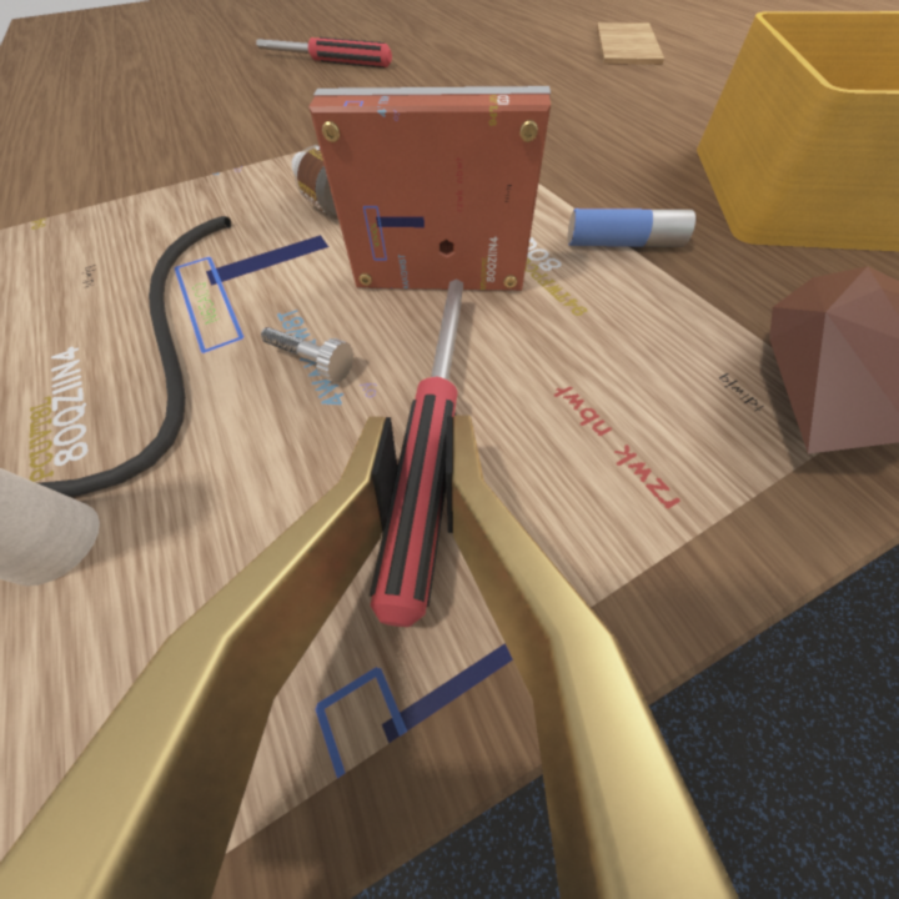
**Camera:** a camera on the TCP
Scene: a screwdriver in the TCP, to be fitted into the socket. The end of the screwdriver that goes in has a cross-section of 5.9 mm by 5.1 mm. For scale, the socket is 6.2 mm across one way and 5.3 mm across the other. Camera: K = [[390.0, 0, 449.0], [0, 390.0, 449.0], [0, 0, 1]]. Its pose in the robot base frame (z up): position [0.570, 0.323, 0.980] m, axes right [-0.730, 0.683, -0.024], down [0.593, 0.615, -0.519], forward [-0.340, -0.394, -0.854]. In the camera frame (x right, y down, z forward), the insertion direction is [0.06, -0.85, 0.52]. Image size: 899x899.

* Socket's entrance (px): (446, 248)
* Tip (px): (456, 285)
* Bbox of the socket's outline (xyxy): [439, 241, 453, 255]
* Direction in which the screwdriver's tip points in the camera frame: [0.12, -0.85, 0.52]
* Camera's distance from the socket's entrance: 16.6 cm
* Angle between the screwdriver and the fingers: 22°
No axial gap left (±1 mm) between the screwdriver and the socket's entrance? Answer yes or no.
No
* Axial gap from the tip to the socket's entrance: 9.0 mm
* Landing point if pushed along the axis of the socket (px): (457, 270)
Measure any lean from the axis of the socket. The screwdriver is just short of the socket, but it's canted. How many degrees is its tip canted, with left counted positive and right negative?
-4°
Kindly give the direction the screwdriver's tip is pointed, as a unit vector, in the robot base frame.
[-0.77, -0.64, 0.00]
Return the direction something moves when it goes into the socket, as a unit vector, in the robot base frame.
[-0.73, -0.69, 0.00]
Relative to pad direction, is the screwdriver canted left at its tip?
No
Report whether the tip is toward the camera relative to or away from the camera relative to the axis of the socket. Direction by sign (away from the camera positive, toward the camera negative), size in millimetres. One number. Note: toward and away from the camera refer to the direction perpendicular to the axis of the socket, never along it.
+8.7
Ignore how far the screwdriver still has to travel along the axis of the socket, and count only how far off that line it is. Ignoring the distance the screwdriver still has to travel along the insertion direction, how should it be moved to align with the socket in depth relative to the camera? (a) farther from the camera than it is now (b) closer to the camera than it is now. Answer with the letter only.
b
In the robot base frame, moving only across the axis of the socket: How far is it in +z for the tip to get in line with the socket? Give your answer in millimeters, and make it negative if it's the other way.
+9.2
